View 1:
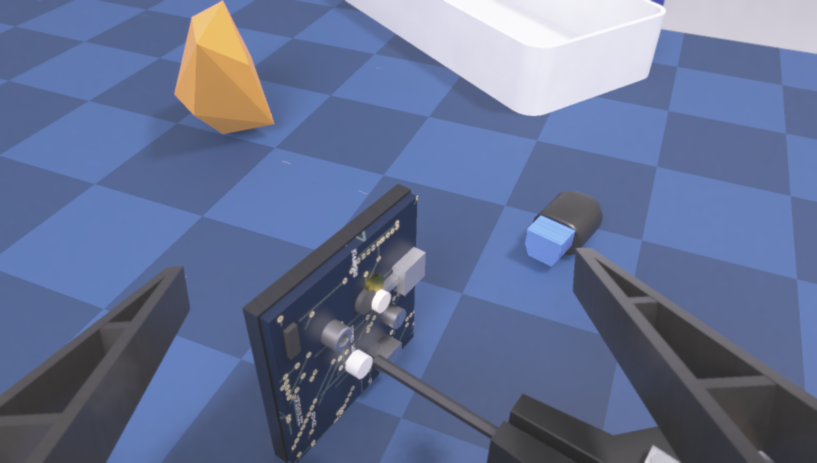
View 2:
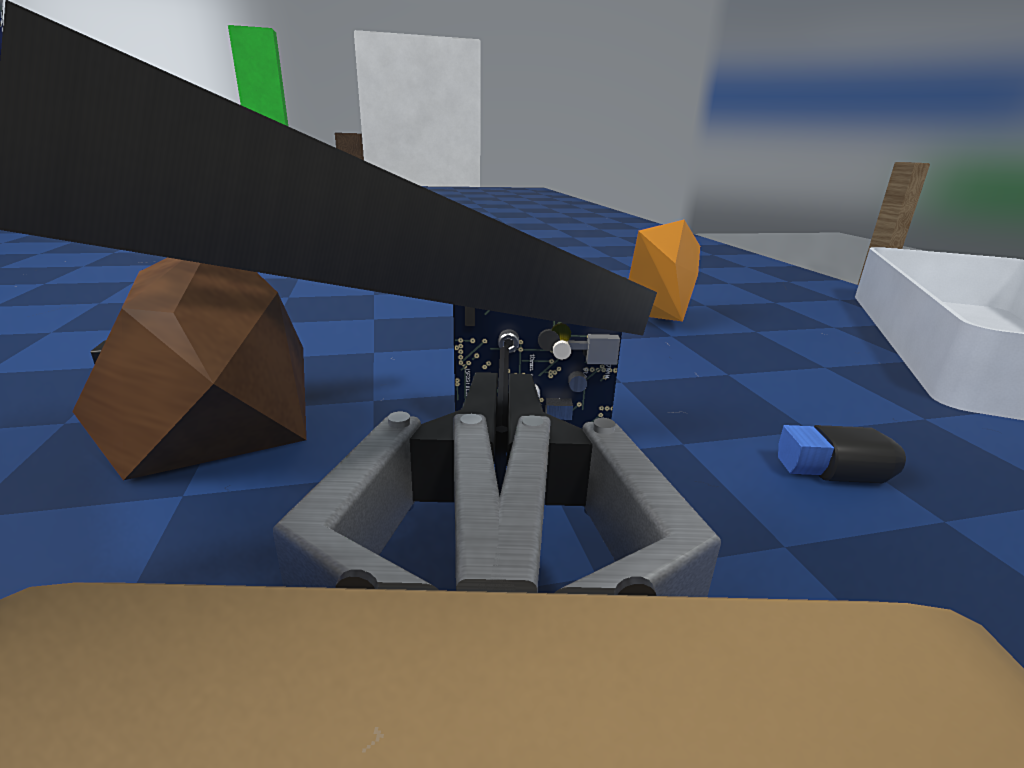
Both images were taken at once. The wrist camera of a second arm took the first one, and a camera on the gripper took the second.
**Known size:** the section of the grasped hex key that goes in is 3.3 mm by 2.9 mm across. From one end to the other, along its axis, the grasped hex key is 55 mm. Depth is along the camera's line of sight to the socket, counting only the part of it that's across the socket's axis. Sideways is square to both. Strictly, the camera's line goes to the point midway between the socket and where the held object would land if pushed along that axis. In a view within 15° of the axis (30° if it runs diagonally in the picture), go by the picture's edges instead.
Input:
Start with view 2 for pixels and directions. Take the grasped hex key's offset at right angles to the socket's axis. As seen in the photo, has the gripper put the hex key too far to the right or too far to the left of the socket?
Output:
It has put it too far to the left.
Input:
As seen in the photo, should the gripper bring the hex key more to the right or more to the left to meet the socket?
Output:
It should bring it more to the right.
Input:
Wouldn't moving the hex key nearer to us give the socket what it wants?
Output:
No
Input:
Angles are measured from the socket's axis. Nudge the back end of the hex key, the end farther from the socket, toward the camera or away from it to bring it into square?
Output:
Toward the camera
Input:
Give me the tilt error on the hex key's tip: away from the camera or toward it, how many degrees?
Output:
Toward the camera, 1.8°
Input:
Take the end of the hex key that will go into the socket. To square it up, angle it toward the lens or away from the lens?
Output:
Away from the lens
